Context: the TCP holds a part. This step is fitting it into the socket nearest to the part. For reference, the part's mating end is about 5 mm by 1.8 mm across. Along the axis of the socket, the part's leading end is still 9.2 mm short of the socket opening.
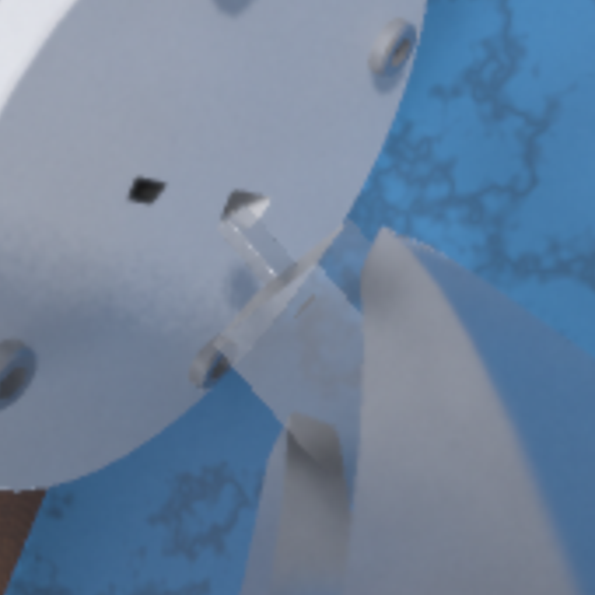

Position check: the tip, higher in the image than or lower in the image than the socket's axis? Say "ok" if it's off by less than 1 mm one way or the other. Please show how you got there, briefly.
Tip at [230, 216], socket at [146, 191]
Gap along the axis ≈ 9.2 mm
Pushed straight in, it lands at [152, 164]
Its miss has a component of 25.5 px toward the top of the picture
Scale that way ≈ 11.07 px/mm
Offset = 25.5 / 11.07 = 2.3 mm
Final answer: higher

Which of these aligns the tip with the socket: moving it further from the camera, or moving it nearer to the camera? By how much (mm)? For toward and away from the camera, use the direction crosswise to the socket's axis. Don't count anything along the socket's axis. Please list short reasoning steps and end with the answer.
Tip at [230, 216], socket at [146, 191]
Gap along the axis ≈ 9.2 mm
Pushed straight in, it lands at [152, 164]
Its miss has a component of 9.6 px nearer to the camera
Scale that way ≈ 5.43 px/mm
Offset = 9.6 / 5.43 = 1.8 mm
Final answer: 1.8 mm further

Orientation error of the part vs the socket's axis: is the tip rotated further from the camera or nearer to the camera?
nearer

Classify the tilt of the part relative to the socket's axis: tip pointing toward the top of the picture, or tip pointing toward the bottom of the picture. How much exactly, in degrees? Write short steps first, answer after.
Tip at [230, 216]
10 mm back along its center line: [304, 303]
If it were straight, that would be at [320, 277]
The difference has a component of 30.9 px toward the bottom of the picture
At about 11.7 px/mm, that's 30.9 / 11.7 = 2.6 mm
Its back end leans asin(2.6 / 10) = 15° that way, so its tip points toward the top of the picture
Final answer: 15° up

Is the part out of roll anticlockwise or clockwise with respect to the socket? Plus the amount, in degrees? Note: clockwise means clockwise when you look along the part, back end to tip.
Hard to tell from this view: probably between 15° clockwise and 14° anticlockwise. I'd look again from closer, or from another side.
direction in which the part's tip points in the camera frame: [-0.65, -0.76, -0.06]
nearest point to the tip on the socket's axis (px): [222, 243]
